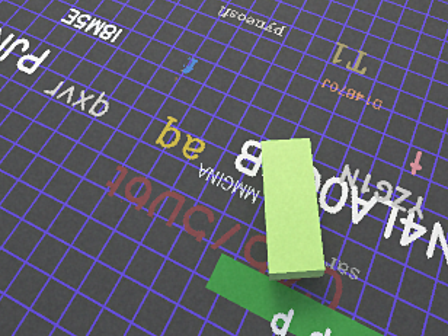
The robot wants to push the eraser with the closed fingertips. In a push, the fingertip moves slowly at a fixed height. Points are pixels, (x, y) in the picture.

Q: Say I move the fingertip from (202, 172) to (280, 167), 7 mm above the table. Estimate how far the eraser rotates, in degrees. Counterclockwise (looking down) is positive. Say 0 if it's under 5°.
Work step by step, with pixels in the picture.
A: In the picture, it goes mostly right.
The center of mass is at (290, 205).
The push's line passes above the center of mass.
Pushing right, above the center of mass, turns it clockwise.
Answer: -31
